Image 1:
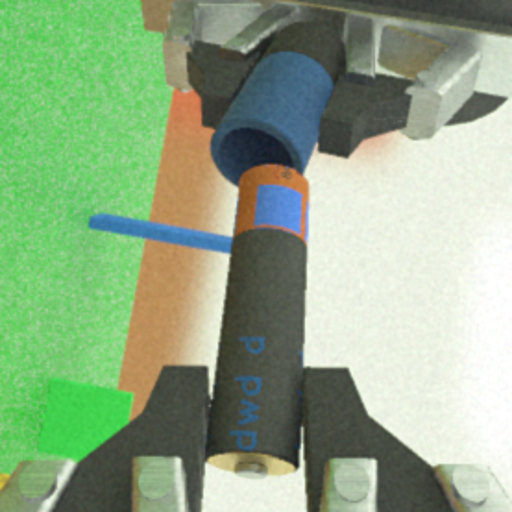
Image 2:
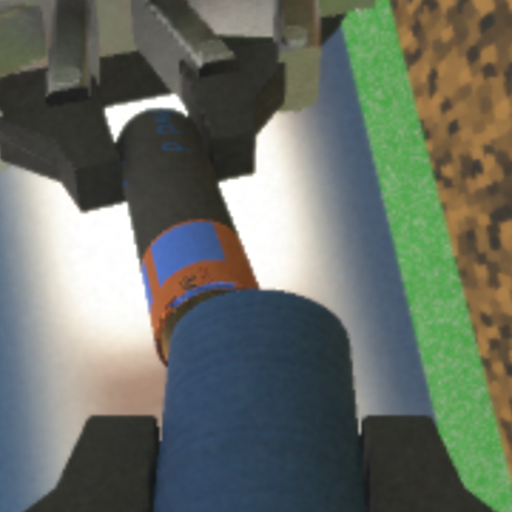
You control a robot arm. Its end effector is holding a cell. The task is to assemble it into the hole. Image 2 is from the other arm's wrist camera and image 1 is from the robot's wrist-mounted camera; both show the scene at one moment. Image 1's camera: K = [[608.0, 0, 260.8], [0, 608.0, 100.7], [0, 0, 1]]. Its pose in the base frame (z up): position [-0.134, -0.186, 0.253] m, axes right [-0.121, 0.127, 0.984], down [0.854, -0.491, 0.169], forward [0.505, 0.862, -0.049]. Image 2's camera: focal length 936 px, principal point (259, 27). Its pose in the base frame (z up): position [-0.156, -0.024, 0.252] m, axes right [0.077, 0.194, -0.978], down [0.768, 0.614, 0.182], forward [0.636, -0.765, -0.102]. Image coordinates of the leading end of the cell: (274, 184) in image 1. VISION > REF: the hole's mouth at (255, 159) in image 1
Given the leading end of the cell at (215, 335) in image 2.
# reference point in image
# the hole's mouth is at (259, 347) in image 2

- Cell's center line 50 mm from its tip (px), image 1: (251, 465)
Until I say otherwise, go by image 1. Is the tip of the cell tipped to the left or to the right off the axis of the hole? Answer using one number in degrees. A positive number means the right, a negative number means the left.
-16.9
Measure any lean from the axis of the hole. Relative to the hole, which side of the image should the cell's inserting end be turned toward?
Right
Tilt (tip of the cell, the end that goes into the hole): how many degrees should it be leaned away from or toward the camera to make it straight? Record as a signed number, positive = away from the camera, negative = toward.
7.4°
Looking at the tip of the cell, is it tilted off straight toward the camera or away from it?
Toward
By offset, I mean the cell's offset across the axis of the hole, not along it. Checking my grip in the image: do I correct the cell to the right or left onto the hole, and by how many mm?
Left, 5.8 mm
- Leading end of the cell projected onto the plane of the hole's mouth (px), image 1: (279, 173)
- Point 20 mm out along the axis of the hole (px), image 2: (259, 222)
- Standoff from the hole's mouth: 3.5 mm
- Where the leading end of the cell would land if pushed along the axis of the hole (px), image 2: (213, 359)
